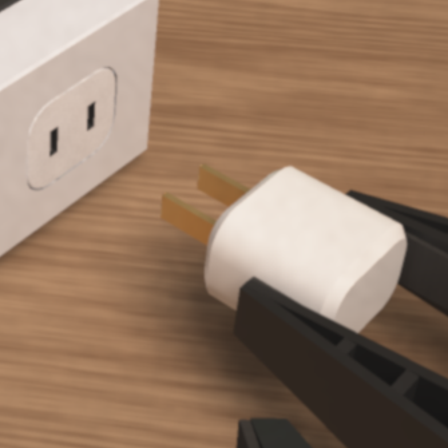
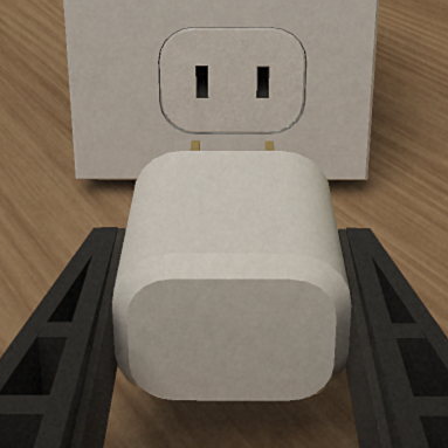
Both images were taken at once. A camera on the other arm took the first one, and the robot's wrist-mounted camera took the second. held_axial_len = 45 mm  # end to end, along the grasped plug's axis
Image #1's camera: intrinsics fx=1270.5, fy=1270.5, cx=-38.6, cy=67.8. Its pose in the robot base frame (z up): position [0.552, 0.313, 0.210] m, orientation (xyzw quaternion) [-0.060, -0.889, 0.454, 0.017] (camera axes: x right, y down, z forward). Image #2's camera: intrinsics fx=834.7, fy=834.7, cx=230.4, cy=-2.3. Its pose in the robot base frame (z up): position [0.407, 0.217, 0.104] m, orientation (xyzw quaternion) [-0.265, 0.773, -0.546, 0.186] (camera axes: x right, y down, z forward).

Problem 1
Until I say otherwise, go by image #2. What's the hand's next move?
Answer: It's lined up and straight, so push it straight in.
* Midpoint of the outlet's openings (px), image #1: (72, 128)
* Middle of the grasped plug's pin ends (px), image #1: (181, 189)
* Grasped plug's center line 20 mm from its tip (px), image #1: (259, 234)
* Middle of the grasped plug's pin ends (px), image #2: (232, 155)
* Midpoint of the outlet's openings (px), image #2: (232, 82)
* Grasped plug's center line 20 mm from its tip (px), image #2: (232, 223)
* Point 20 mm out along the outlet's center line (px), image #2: (232, 128)
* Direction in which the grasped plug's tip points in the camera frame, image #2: [0.00, -0.34, 0.94]
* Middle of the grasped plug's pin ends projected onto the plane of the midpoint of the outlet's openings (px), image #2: (232, 80)
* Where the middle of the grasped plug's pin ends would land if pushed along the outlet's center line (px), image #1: (72, 127)
